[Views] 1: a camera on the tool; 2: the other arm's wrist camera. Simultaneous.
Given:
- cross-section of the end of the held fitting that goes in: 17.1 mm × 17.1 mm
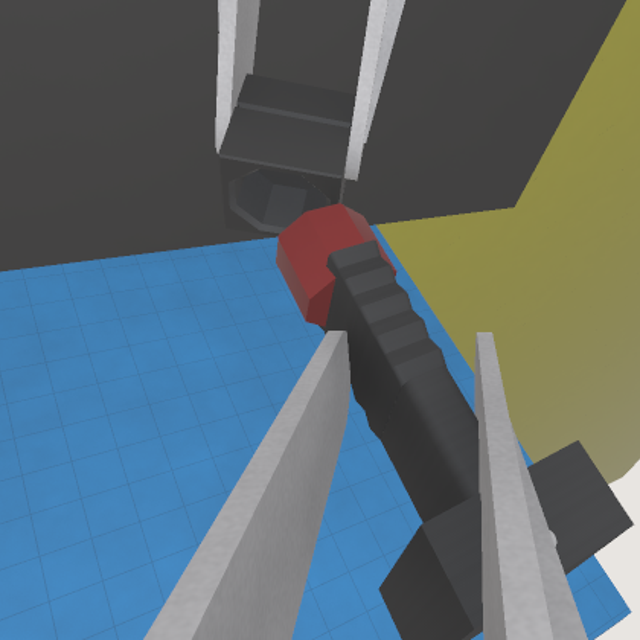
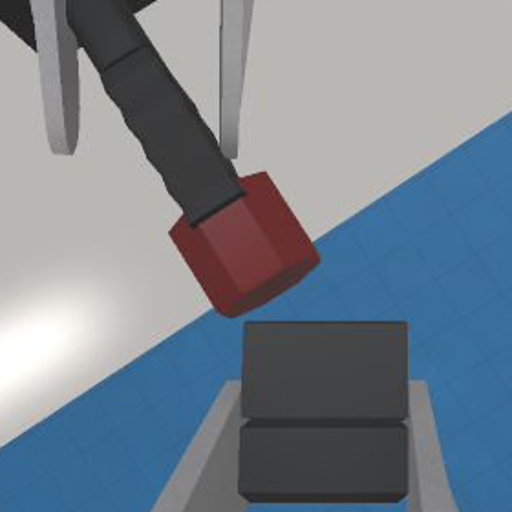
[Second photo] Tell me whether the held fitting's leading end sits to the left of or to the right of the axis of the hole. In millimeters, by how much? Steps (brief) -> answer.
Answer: Tip at [273, 287], hole at [329, 330]
Gap along the axis ≈ 6.4 mm
Pushed straight in, it lands at [272, 330]
Its miss has a component of 57.5 px left
Scale that way ≈ 6.75 px/mm
Offset = 57.5 / 6.75 = 8.5 mm
So: left, 8.5 mm

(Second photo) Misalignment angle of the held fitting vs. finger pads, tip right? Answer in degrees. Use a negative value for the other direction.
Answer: +30
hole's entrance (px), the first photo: [279, 204]
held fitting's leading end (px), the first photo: [318, 235]
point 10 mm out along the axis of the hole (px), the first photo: [268, 245]
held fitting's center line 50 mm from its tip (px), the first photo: [447, 469]
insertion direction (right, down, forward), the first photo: [0.04, -0.79, 0.61]
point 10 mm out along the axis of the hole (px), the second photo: [330, 265]
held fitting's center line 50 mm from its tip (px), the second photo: [107, 25]
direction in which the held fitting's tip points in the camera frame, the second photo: [0.54, 0.83, -0.14]
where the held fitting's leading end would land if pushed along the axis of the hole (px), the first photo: [323, 209]
